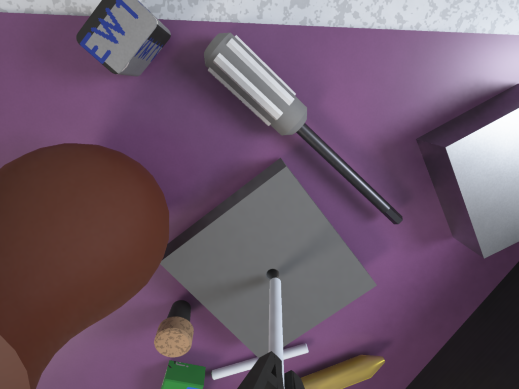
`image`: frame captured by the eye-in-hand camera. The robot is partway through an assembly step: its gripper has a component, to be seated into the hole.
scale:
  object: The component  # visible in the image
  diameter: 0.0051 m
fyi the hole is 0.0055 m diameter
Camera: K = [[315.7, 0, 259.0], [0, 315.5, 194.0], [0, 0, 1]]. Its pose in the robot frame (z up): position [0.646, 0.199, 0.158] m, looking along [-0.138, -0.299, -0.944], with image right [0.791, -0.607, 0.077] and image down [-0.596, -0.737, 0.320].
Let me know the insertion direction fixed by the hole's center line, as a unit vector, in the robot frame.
[0.00, 0.00, -1.00]

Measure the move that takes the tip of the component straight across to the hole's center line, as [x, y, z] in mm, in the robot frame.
[0.0, 1.4, 0.0]

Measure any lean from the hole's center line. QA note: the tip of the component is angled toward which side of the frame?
Right

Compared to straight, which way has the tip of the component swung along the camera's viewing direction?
Toward the camera

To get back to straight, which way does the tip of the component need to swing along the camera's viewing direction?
Away from the camera

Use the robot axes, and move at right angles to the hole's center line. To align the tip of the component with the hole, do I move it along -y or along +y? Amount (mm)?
1 mm +y

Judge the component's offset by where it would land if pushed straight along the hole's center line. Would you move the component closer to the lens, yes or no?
Yes

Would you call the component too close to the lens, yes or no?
No

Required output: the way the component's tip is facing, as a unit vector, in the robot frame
[0.14, -0.01, -0.99]

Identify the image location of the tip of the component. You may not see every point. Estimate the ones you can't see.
(275, 281)

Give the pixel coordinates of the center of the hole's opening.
(272, 274)

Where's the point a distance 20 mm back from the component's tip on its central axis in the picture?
(275, 314)

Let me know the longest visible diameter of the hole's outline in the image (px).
12

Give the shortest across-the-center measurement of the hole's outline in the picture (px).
10

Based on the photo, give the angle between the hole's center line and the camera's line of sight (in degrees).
34

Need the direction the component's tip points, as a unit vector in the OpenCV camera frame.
[0.04, -0.40, 0.92]

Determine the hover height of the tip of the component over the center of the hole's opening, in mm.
4

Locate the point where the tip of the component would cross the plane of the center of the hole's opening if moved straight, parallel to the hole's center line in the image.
(274, 276)
